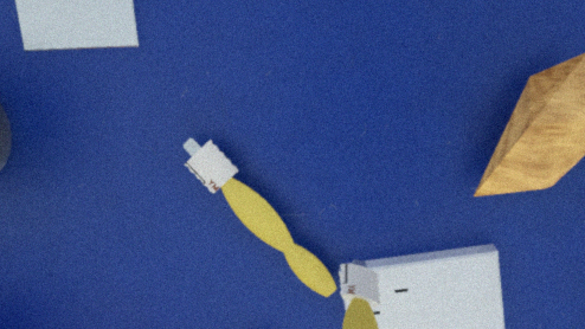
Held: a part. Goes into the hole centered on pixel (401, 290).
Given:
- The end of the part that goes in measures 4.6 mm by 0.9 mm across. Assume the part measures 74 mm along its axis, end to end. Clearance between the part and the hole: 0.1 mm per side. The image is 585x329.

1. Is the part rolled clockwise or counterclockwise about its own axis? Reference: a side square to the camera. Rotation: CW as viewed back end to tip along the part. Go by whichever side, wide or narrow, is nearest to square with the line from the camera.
clockwise

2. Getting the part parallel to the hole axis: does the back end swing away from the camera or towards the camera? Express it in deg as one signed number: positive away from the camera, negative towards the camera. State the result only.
-19.6

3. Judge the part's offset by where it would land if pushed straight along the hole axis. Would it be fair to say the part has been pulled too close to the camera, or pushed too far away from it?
pulled

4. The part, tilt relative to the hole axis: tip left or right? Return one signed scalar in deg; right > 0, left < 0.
-1.7

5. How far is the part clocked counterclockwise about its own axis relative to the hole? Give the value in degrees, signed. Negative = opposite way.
-30.4

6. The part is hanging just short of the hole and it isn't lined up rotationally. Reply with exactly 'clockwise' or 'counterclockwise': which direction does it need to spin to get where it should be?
counterclockwise

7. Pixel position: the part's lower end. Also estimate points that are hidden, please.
x=359, y=261

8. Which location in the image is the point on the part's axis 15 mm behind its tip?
x=360, y=292

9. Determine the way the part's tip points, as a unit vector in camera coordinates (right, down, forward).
[0.00, -0.58, 0.81]

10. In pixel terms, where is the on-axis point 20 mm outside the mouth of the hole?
x=404, y=314

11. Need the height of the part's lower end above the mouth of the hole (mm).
13

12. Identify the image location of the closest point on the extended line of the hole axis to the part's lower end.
x=403, y=306
